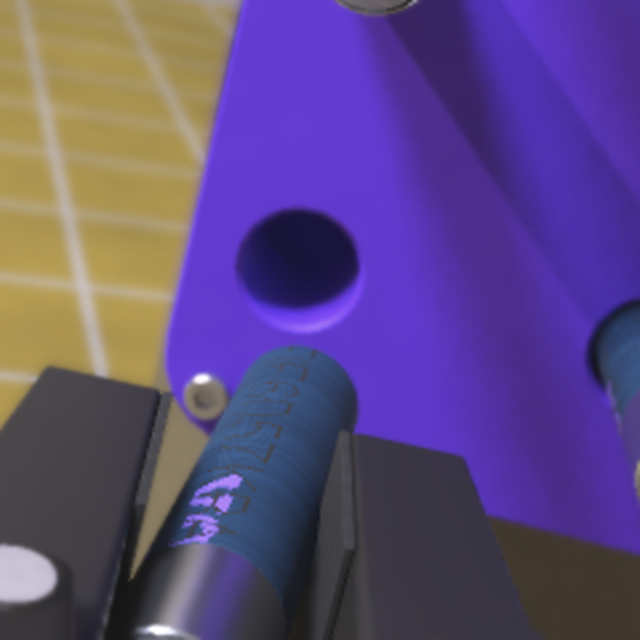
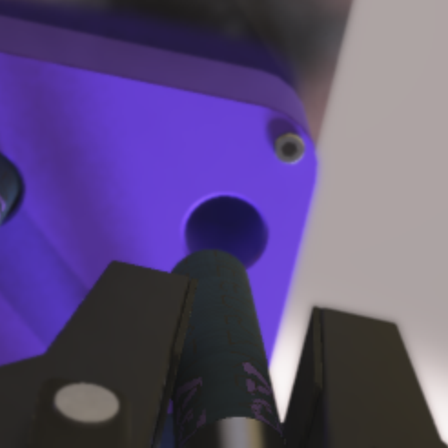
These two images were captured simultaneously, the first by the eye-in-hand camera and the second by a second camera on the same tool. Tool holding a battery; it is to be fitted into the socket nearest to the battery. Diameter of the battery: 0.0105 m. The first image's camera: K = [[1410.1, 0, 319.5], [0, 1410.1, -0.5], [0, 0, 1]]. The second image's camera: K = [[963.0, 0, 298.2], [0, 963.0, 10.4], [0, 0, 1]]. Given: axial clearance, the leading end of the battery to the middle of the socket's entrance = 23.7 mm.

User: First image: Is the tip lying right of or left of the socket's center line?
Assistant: Right

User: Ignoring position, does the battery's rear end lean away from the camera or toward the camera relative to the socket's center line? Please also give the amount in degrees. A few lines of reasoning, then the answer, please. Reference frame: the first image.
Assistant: If it were straight, the battery would be seen about 25° from end-on
It's seen about 25° from end-on
Its rear end leans 25 - 25 = 0°
So: 0°

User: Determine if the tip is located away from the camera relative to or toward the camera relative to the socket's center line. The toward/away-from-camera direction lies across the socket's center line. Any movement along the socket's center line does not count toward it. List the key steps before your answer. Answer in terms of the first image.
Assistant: The first image: tip at (299, 402), socket at (299, 269)
The second image: tip at (207, 286), socket at (224, 234)
Let g be the gap along the axis, d the offset away from the first image's camera, and s the offset to the right in the first image
s ≈ 2.8 mm
In the first image it looks 10.8 mm out along the axis: 0.34 g + 0.94 d - 0.03 s = 10.8
In the second image it looks 6.3 mm out along the axis: 0.4 g - 0.9 d - 0.19 s = 6.3
Solving: g = 23.8 mm, d = 3.0 mm
So: Away
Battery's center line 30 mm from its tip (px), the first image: (219, 586)
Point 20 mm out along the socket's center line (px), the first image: (279, 345)
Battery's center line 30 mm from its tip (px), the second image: (228, 438)
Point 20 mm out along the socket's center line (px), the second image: (224, 297)
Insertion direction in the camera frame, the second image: [-0.08, -0.19, 0.98]
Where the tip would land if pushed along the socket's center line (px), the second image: (210, 212)
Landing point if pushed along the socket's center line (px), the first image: (319, 303)
